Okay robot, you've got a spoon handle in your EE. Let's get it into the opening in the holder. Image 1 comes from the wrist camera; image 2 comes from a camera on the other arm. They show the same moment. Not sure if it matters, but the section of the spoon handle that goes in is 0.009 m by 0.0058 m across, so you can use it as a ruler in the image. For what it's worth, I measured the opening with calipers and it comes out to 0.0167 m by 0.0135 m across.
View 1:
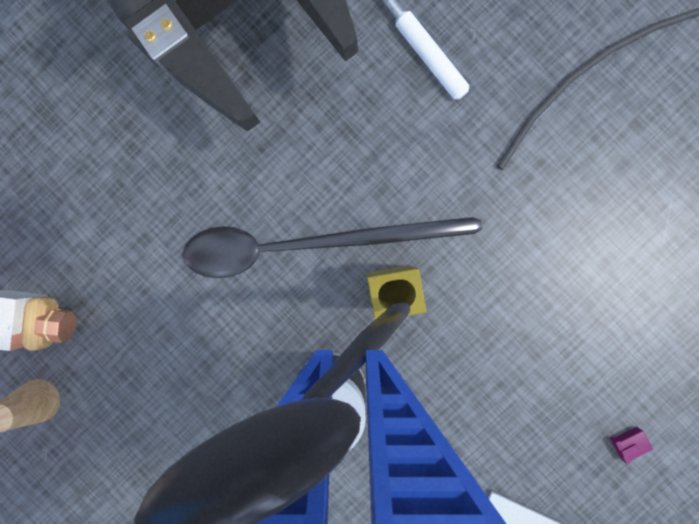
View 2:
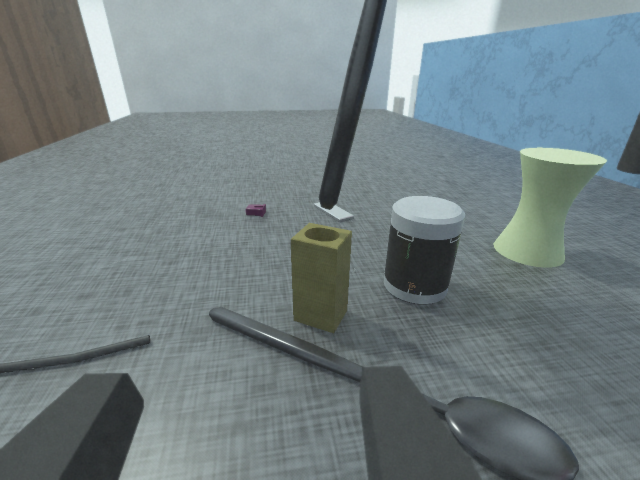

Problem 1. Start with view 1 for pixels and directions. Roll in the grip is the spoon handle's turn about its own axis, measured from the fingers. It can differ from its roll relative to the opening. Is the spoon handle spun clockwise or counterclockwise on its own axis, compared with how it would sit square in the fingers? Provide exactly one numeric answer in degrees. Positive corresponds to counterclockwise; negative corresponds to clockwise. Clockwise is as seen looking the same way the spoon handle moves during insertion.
14

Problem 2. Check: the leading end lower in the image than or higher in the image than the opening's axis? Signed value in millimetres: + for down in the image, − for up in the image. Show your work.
Leading end at (401, 308), opening at (397, 295)
Gap along the axis ≈ 11.9 mm
Pushed straight in, it lands at (399, 305)
Its miss has a component of 10.5 px down in the image
Scale that way ≈ 2.26 px/mm
Offset = 10.5 / 2.26 = 4.6 mm
Answer: 4.6

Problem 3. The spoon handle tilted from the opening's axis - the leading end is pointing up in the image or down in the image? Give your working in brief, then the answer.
Leading end at (401, 308)
50 mm back along its center line: (379, 331)
If it were straight, that would be at (412, 327)
The difference has a component of 5.1 px down in the image
At about 3.14 px/mm, that's 5.1 / 3.14 = 1.6 mm
Its rear end leans asin(1.6 / 50) = 2° that way, so its leading end points up in the image
Answer: Up
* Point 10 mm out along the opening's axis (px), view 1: (398, 297)
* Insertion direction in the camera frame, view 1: [0.03, -0.02, 1.00]
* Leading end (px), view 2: (326, 207)
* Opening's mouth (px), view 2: (321, 234)
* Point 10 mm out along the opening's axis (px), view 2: (322, 214)
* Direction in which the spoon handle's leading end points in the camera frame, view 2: [-0.19, 0.82, 0.54]
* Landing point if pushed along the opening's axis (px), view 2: (325, 230)

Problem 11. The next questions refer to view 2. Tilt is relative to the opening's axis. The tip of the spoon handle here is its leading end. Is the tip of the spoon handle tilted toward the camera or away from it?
away

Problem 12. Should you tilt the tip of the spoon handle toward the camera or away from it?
toward
